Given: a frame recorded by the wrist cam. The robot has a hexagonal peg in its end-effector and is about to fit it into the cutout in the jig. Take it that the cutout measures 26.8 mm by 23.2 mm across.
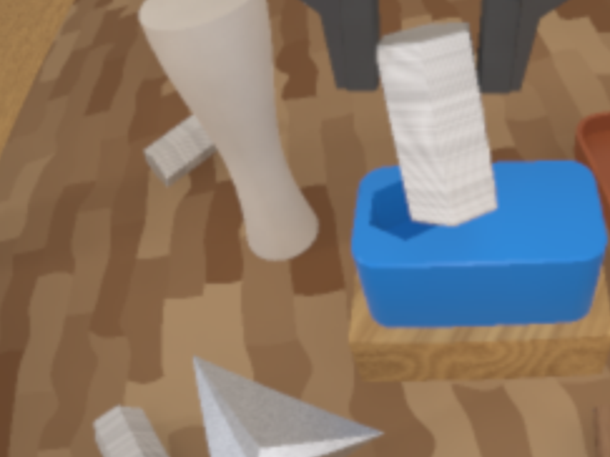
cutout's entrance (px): [407, 207]
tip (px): [455, 204]
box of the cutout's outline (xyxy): [369, 177, 445, 238]
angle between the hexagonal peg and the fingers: 25 degrees
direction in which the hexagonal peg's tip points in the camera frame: [0.17, 0.89, 0.42]
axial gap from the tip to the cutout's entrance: 33 mm
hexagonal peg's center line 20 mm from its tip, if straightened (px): [450, 144]
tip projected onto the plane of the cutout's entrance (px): [460, 281]

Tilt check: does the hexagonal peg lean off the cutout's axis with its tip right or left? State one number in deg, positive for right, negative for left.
5

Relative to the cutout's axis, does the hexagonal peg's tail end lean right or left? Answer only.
left

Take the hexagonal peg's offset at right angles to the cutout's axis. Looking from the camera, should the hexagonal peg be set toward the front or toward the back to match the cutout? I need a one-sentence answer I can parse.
It should be set toward the back.

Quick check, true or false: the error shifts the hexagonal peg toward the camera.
True

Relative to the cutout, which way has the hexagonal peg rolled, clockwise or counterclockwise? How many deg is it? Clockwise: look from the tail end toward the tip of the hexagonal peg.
counterclockwise, 1 degree

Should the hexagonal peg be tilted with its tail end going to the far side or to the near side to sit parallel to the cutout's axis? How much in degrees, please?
near side, 23 degrees

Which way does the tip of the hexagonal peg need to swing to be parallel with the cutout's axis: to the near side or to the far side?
far side
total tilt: 23 degrees
